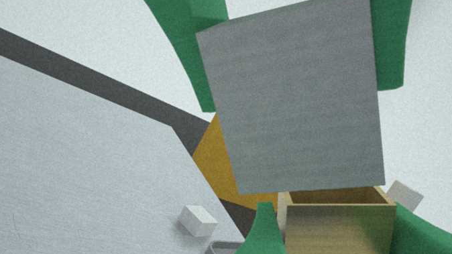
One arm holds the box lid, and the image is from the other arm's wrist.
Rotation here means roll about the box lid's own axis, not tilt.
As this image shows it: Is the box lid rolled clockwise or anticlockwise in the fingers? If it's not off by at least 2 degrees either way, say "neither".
Anticlockwise
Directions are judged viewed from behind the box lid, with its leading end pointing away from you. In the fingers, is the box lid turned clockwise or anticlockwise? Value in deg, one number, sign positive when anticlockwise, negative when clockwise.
5
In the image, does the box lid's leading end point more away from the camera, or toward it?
Away
